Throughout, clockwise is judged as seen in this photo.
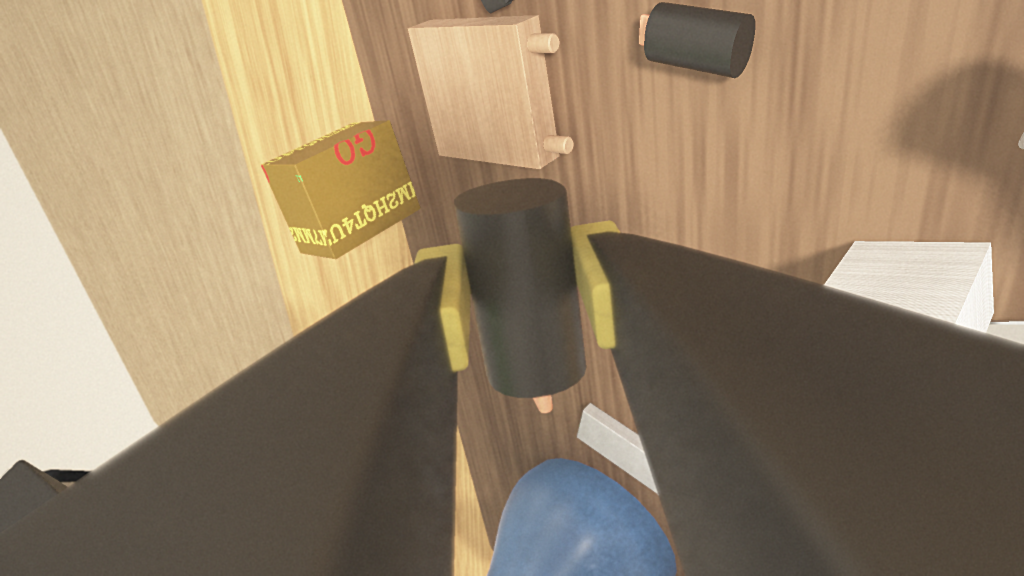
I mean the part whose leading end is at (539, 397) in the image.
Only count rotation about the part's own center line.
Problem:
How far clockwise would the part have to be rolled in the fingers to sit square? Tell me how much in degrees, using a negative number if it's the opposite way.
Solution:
10.6
